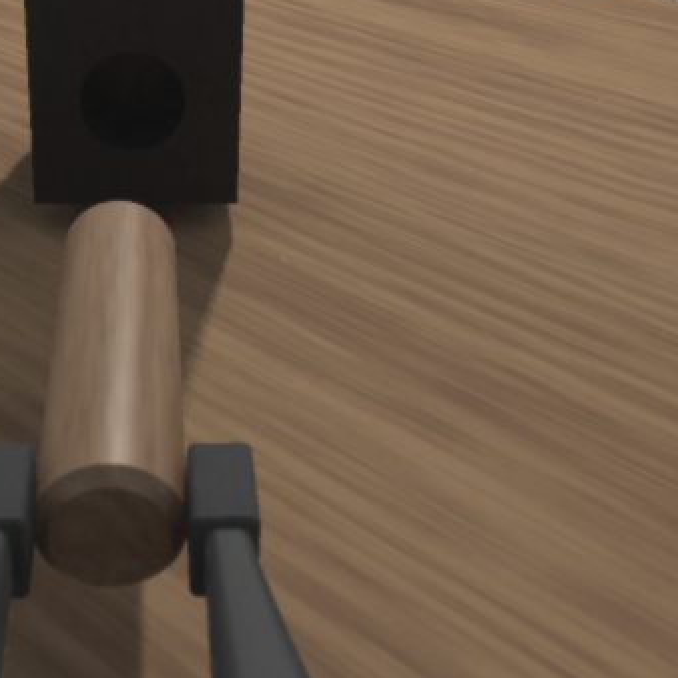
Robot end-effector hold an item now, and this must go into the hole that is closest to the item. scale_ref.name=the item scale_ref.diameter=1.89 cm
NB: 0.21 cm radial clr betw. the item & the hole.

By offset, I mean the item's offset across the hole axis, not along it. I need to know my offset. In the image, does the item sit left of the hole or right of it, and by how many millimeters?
Left of it, 1.7 mm
